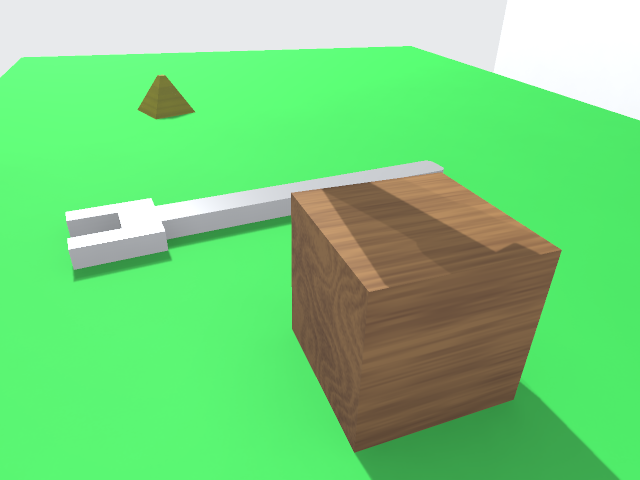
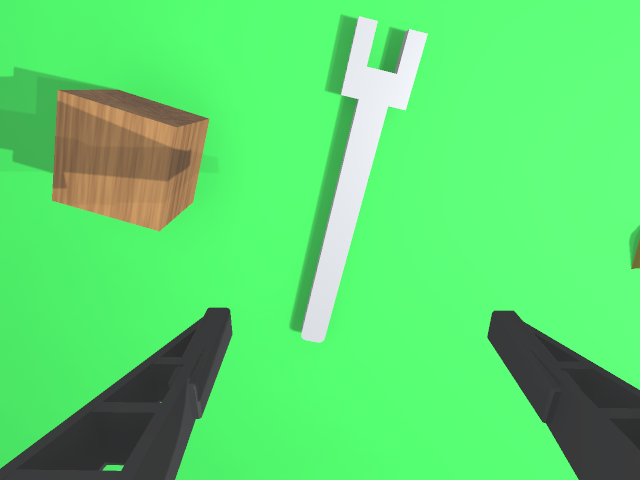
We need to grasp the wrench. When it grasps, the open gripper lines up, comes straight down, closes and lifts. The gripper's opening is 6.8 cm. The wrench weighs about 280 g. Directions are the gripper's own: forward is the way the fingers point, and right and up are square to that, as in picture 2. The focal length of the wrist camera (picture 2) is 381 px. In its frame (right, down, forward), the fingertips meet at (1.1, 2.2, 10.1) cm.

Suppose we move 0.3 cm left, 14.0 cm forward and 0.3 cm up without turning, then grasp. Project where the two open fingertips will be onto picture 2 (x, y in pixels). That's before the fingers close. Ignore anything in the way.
(279, 184) and (392, 185)

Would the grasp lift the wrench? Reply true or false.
true
